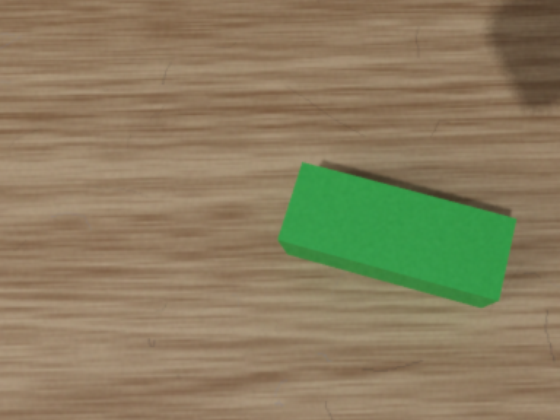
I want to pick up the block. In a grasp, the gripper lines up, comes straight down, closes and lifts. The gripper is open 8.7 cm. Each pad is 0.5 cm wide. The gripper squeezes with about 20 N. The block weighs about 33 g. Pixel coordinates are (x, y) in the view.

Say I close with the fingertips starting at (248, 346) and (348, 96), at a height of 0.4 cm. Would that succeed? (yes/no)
yes
